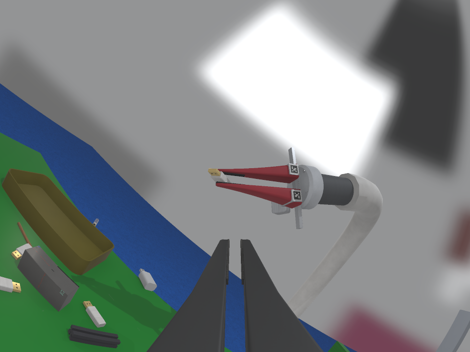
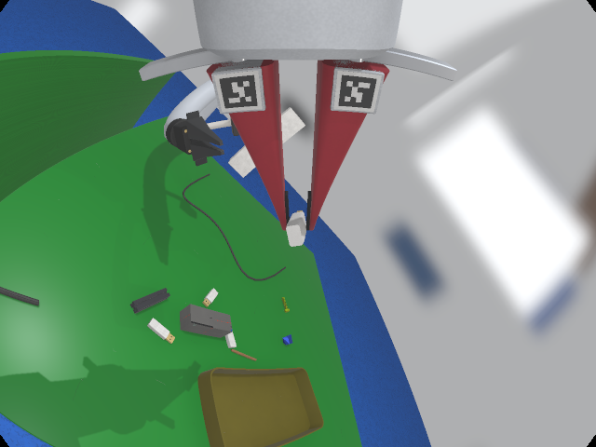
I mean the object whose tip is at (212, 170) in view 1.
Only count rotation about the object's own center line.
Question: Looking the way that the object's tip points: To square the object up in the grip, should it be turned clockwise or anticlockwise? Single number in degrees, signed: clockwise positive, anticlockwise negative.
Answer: 11.0
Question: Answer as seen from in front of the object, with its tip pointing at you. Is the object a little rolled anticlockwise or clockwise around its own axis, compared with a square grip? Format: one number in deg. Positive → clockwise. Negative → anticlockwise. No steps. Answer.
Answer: 11.0
